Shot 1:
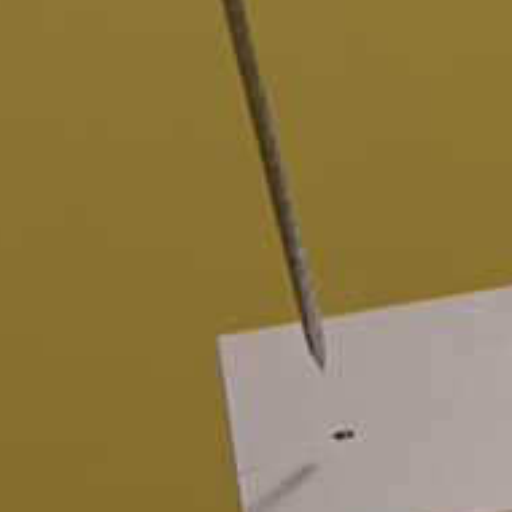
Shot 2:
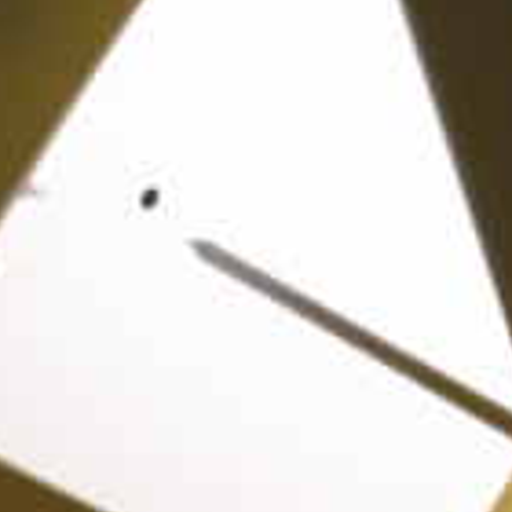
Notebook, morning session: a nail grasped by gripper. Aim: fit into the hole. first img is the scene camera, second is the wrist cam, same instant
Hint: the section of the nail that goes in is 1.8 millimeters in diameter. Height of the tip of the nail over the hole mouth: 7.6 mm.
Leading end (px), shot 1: (323, 372)
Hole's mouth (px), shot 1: (343, 435)
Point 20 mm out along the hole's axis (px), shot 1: (310, 245)
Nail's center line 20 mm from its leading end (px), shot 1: (276, 181)
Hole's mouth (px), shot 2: (150, 198)
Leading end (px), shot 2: (186, 239)
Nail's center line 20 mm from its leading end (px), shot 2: (337, 325)
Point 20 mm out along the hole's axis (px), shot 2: (303, 281)
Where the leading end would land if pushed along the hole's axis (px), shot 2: (132, 209)
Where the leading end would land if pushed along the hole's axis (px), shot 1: (335, 442)
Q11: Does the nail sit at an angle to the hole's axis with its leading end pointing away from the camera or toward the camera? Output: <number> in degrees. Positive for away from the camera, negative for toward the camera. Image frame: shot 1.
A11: 1
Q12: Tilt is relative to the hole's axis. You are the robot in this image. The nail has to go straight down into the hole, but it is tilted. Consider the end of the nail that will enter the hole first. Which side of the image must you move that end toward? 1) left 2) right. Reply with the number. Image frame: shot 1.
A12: 1
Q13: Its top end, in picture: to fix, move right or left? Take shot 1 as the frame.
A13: right
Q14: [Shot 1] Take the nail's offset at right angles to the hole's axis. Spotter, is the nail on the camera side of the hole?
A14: Yes
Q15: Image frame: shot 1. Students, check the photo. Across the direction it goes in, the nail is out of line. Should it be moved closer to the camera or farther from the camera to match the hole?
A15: Farther
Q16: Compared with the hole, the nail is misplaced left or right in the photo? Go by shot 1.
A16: Left
